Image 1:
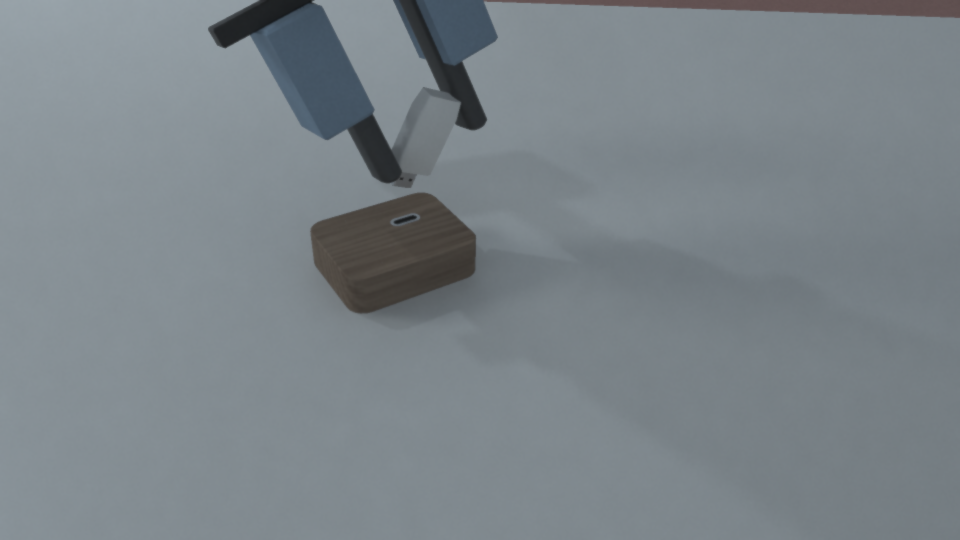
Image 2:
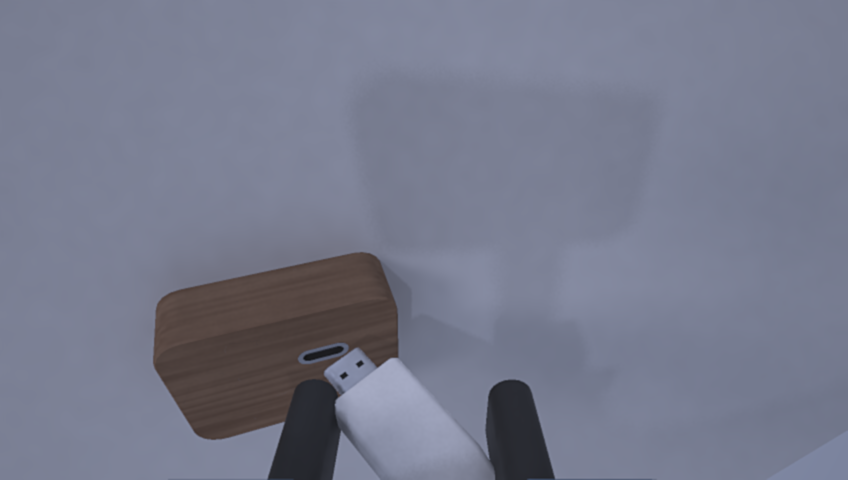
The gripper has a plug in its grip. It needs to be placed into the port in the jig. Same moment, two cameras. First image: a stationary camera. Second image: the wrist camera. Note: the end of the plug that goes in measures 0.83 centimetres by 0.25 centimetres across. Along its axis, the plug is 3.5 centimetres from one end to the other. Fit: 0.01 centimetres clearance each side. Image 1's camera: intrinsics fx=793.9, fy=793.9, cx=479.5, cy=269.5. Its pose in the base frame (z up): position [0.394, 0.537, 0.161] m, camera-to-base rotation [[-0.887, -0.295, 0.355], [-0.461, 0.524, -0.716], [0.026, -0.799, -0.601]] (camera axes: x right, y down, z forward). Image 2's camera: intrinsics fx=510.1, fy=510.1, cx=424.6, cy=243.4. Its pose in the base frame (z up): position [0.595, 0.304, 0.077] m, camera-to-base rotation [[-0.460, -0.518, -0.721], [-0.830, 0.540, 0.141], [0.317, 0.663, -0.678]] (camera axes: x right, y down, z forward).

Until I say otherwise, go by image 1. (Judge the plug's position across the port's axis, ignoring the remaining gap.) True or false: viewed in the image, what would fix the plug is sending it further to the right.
True

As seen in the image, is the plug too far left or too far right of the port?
Too far left

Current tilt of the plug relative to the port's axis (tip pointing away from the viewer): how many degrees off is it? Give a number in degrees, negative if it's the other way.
-6

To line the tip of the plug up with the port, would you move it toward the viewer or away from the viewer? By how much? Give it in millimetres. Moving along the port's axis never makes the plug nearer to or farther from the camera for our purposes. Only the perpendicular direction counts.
Toward, 8.5 mm

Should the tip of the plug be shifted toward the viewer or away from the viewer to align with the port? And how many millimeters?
Toward, 8.5 mm

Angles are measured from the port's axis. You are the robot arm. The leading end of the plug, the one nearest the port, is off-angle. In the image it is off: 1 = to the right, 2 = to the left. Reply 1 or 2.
2
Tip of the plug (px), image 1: (400, 185)
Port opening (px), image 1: (405, 219)
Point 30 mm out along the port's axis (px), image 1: (402, 139)
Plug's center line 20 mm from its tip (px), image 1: (424, 134)
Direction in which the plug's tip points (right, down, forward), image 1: [-0.43, 0.79, 0.43]
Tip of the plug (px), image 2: (341, 360)
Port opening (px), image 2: (323, 353)
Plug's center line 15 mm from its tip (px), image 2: (392, 419)
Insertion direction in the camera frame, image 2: [-0.32, -0.66, 0.68]
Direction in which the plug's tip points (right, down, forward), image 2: [-0.67, -0.59, 0.44]
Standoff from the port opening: 8.3 mm
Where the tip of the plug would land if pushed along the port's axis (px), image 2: (332, 326)
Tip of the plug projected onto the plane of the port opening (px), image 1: (401, 206)

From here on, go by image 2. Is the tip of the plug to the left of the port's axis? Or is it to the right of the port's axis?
Right

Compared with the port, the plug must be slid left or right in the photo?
Left

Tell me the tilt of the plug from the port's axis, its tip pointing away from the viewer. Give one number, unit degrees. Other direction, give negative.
-7
